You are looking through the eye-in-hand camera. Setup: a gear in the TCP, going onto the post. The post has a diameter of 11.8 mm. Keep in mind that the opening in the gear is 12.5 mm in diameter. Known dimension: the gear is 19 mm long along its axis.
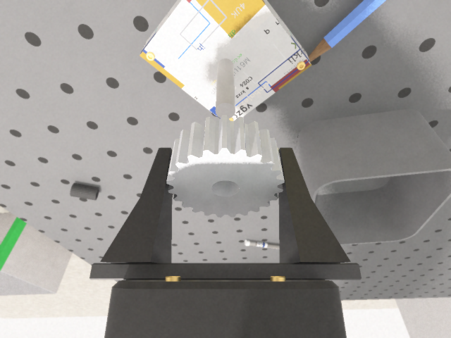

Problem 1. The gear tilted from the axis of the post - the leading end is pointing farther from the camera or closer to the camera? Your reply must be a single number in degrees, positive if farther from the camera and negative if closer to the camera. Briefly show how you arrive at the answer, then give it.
Leading end at (225, 157)
10 mm back along its center line: (225, 172)
If it were straight, that would be at (225, 172)
The difference has a component of 0.0 px closer to the camera
At about 1.33 px/mm, that's 0.0 / 1.33 = 0.0 mm
Its back end leans asin(0.0 / 10) = 0° that way
=> 0
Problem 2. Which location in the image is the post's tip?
(225, 111)
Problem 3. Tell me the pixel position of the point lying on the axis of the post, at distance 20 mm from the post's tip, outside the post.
(225, 134)
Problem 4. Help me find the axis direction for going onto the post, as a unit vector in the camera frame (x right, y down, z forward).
[0.00, -0.77, 0.64]
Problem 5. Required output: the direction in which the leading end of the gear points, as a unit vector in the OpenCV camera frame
[0.00, -0.77, 0.64]
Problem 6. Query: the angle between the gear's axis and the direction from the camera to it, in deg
48°
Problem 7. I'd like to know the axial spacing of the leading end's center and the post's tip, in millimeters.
36.5 mm
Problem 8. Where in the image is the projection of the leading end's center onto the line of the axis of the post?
(225, 157)
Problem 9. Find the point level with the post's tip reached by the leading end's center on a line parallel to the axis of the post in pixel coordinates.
(225, 111)
